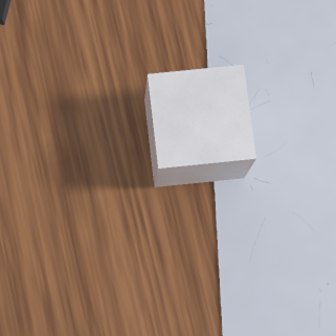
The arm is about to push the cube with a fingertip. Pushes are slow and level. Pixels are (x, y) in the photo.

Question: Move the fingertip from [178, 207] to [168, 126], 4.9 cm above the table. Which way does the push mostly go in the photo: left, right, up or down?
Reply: up

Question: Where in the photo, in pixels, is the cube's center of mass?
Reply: [197, 128]

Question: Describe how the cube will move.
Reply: It slides, and turns clockwise by about 30° (seen from above).
